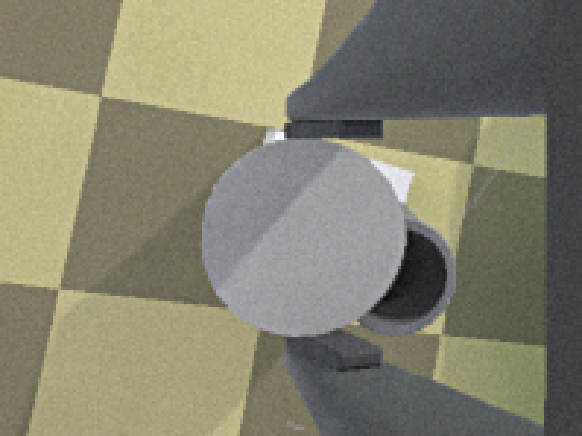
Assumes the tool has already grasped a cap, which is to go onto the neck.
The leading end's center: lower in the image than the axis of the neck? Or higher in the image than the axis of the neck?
Higher
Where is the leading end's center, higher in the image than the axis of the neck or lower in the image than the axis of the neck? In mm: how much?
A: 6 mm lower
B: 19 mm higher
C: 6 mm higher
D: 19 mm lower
C
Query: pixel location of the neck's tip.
(399, 277)
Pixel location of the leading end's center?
(297, 227)
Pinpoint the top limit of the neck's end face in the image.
(399, 218)
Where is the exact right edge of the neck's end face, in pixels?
(457, 274)
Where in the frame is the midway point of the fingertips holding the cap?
(302, 229)
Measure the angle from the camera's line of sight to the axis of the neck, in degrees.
12.7°
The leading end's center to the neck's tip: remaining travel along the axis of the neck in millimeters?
Hard to tell when looking along the axis: roughly 0 to 12 mm. A look from the side would settle it.
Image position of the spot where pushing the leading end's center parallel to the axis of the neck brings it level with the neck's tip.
(296, 225)
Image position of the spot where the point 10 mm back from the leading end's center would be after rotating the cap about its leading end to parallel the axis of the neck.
(305, 235)
